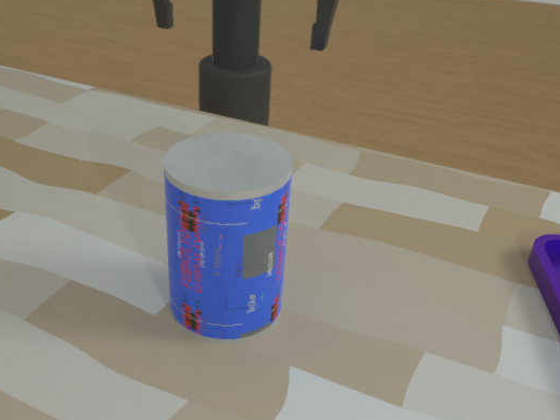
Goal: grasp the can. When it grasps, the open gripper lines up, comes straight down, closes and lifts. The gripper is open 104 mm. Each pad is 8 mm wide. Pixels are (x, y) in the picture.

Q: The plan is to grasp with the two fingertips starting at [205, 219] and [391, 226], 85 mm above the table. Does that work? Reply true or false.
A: false
